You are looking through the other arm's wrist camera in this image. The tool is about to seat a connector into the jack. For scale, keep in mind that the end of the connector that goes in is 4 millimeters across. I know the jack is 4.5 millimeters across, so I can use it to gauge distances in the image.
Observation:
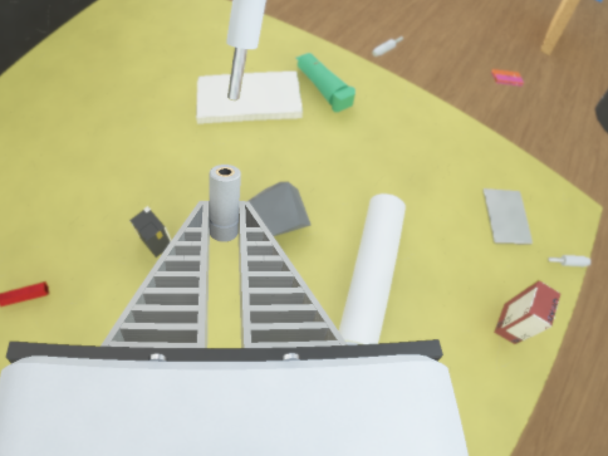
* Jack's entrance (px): (225, 171)
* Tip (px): (233, 99)
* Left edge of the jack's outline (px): (218, 171)
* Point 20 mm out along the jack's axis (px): (226, 117)
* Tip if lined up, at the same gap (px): (227, 101)
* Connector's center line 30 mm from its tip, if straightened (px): (237, 5)
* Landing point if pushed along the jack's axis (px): (230, 168)
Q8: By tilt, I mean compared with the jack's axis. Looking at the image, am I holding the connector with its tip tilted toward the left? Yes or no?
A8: Yes
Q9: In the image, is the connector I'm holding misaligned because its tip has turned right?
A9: No
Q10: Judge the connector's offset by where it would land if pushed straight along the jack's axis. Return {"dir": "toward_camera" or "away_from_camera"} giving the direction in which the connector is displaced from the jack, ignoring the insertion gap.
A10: {"dir": "away_from_camera"}
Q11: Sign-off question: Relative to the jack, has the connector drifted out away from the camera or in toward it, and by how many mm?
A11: Out away from the camera, 2.1 mm
